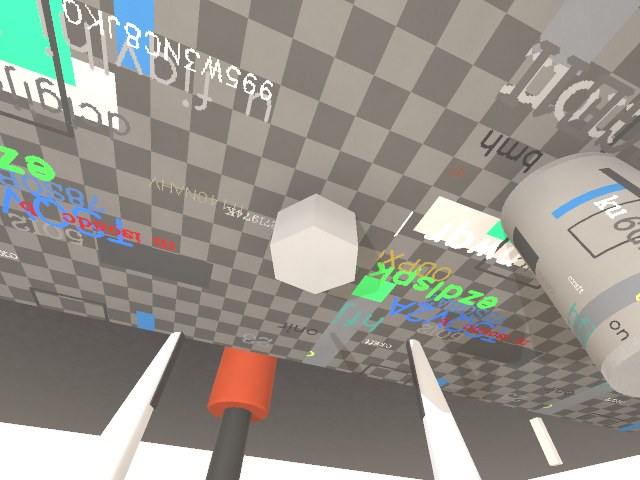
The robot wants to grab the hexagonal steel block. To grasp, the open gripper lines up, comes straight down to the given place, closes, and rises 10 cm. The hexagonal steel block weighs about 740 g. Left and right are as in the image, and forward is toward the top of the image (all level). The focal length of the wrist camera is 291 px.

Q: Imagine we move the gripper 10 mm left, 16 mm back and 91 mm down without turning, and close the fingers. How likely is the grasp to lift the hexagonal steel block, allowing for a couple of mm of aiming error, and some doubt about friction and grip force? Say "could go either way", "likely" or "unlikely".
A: likely

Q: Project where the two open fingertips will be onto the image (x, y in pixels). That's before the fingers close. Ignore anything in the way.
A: (224, 234) and (364, 237)
